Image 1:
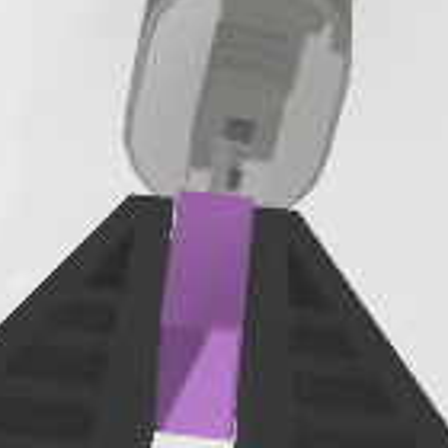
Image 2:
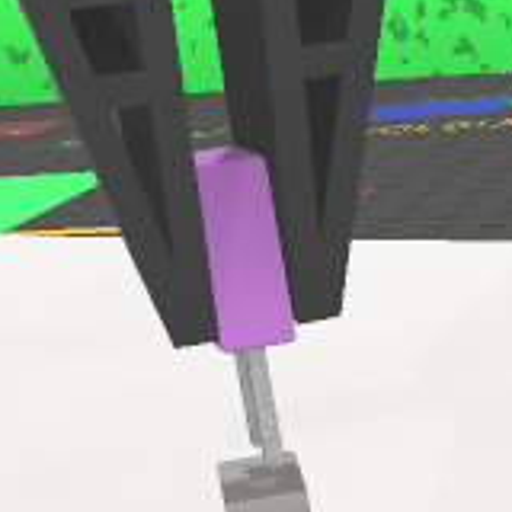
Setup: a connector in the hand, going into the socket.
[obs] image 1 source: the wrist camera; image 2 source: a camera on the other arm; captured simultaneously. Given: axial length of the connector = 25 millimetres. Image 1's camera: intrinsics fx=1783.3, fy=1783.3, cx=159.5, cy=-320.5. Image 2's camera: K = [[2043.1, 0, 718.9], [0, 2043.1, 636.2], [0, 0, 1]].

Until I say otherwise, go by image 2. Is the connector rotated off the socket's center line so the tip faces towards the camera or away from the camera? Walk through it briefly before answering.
If it were straight, the connector would be seen about 73° from end-on
It's seen about 77° from end-on
Its tail end leans 77 - 73 = 4° away from the camera, so its tip points towards the camera
So: towards
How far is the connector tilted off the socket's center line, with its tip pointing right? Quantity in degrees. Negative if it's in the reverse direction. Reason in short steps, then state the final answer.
Tip at (267, 449)
20 mm back along its center line: (223, 213)
If it were straight, that would be at (224, 215)
The difference has a component of 0.3 px left
At about 12.56 px/mm, that's 0.3 / 12.56 = 0.0 mm
Its tail end leans asin(0.0 / 20) = 0° that way
So: 0
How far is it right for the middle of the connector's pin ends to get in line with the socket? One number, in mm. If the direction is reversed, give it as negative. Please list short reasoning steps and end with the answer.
Tip at (267, 449), socket at (260, 476)
Gap along the axis ≈ 2.2 mm
Pushed straight in, it lands at (272, 474)
Its miss has a component of 11.8 px right
Scale that way ≈ 11.97 px/mm
Offset = 11.8 / 11.97 = 1.0 mm
So: -1.0
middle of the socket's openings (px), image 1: (232, 156)
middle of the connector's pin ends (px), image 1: (220, 168)
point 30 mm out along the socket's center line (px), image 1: (210, 402)
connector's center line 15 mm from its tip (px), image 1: (206, 291)
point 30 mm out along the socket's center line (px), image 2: (193, 119)
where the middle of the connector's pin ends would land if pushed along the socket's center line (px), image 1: (221, 154)
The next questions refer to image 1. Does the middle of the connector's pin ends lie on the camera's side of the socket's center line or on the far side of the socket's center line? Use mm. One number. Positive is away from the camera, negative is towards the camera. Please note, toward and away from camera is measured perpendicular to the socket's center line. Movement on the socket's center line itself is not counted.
-0.2
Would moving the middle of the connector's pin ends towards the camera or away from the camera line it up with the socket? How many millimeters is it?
0.2 mm away
